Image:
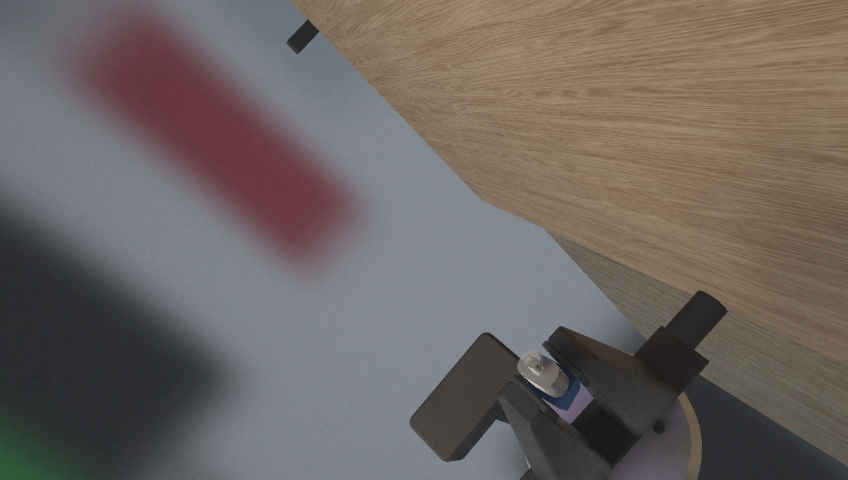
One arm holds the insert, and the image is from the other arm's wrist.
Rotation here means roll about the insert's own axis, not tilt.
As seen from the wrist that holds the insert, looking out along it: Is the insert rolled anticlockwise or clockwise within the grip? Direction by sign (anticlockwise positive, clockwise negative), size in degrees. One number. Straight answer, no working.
-12.7
